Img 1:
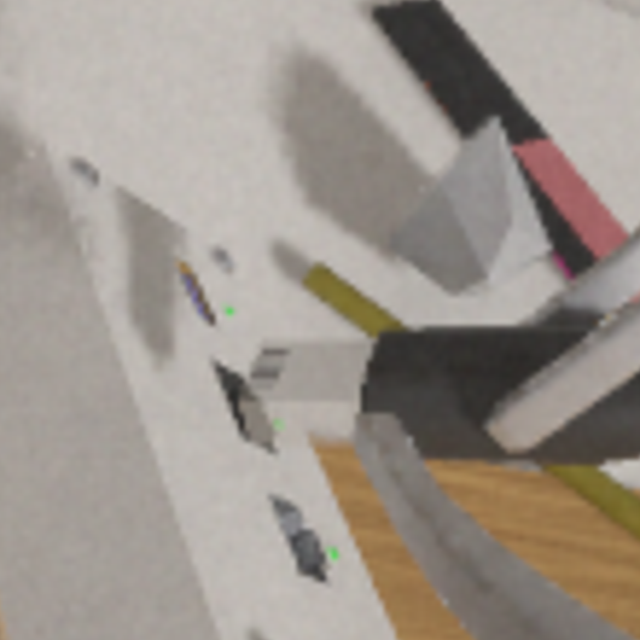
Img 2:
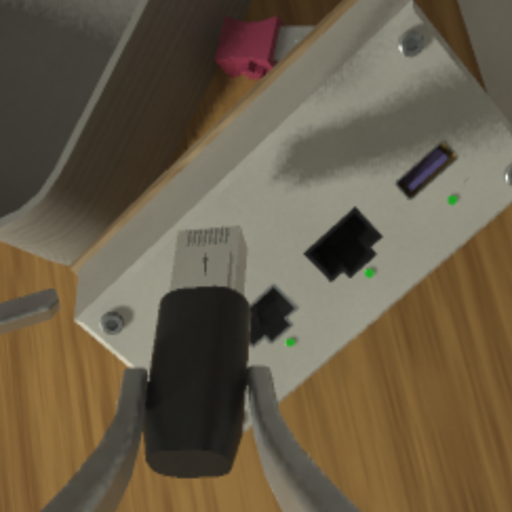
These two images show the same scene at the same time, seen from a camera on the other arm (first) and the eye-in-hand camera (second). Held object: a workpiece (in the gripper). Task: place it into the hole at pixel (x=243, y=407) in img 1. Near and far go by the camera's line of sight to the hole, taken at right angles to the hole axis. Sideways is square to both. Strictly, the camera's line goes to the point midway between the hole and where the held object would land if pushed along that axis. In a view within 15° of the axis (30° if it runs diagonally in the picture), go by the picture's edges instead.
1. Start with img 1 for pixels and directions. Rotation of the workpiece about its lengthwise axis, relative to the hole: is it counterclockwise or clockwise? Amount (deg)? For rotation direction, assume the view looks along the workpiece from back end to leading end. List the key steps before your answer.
Across its leading end, its midline runs from [247, 362] to [262, 419]
Matched to the hole, that would run from [243, 377] to [266, 404]
So it's rolled about 29° clockwise
Answer: 29° clockwise
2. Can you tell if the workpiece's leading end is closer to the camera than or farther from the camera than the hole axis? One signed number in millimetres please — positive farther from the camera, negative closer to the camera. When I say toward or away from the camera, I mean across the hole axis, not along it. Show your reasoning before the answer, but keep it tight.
Img 1: leading end at [255, 391], hole at [243, 407]
Img 2: leading end at [213, 238], hole at [342, 245]
Let g be the gap along the axis, d the offset away from img 1's camera, and s the offset downward in img 1
s ≈ -0.8 mm
In img 1 it looks 2.3 mm out along the axis: 0.94 g + 0.35 d = 2.3
In img 2 it looks -18.3 mm across the axis (right is positive): 0.65 d - 0.76 s = -18.3
Solving: g = 13.3 mm, d = -29.1 mm
Answer: -29.1
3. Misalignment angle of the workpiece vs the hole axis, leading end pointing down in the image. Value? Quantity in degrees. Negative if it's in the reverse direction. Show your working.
Leading end at [255, 391]
30 mm back along its center line: [511, 394]
If it were straight, that would be at [461, 246]
The difference has a component of 150.5 px down in the image
At about 9.09 px/mm, that's 150.5 / 9.09 = 16.6 mm
Its back end leans asin(16.6 / 30) = 34° that way, so its leading end points up in the image
Answer: -34
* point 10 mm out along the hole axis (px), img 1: [298, 368]
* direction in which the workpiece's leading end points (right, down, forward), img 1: [-0.89, 0.02, 0.46]
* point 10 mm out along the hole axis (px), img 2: [355, 262]
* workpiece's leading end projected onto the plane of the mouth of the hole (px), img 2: [206, 216]
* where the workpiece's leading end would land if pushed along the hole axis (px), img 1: [174, 448]
